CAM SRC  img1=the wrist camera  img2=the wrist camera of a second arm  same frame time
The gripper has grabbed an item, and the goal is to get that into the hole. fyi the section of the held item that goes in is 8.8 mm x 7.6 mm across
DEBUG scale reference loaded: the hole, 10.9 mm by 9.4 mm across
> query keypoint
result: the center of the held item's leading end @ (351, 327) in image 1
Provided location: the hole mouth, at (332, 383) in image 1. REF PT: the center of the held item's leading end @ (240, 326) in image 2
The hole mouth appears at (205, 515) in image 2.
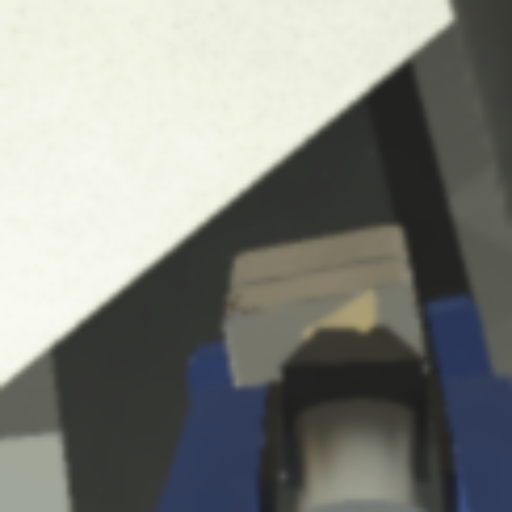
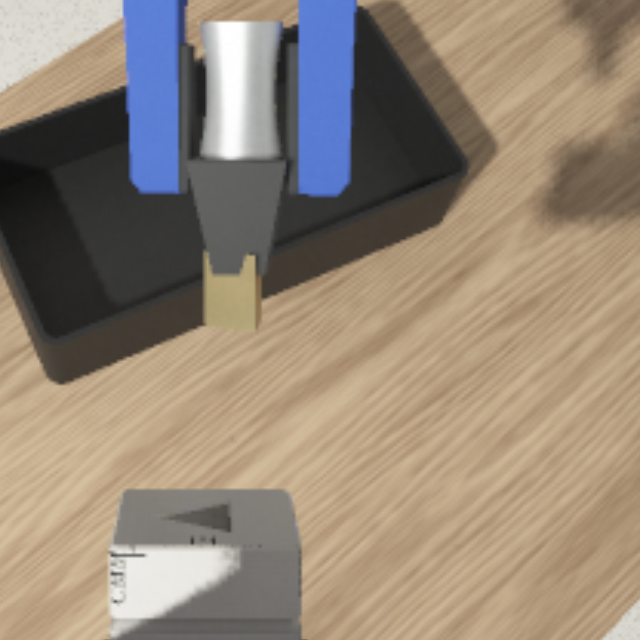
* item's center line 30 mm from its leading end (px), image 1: (356, 455)
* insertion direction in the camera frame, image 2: [0.00, 1.00, 0.05]
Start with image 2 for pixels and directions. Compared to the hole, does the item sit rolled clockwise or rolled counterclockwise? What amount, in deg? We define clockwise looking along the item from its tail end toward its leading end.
clockwise, 9°
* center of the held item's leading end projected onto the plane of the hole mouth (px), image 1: (349, 260)
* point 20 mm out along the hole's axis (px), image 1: (332, 459)
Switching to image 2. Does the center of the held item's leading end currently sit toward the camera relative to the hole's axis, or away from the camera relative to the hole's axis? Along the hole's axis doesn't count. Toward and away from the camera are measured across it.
away
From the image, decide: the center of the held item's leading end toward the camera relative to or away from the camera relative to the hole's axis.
away
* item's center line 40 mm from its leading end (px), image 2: (241, 40)
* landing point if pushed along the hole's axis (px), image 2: (240, 478)
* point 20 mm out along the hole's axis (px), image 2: (205, 361)
